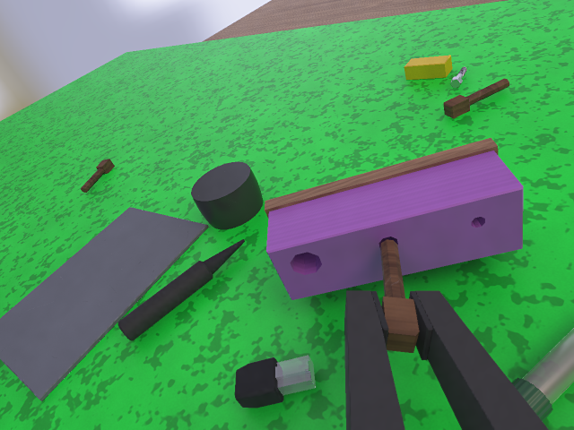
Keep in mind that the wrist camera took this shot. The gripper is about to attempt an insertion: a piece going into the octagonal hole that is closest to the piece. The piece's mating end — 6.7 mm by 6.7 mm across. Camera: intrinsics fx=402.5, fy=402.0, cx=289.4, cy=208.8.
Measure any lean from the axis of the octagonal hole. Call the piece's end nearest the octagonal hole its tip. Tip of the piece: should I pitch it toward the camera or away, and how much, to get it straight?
Toward, 7.2°
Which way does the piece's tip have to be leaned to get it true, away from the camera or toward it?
Toward
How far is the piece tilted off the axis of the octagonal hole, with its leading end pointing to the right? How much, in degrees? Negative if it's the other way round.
5.5
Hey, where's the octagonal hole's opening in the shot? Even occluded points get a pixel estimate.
(388, 243)
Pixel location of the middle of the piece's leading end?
(388, 245)
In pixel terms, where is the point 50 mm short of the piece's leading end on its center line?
(400, 341)
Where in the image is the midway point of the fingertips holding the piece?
(391, 305)
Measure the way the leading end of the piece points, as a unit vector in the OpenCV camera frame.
[0.13, -0.53, 0.84]
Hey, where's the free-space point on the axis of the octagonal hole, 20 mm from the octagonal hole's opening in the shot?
(398, 279)
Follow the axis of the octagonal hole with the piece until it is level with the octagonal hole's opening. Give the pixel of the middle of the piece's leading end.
(388, 244)
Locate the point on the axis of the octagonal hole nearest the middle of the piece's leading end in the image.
(388, 244)
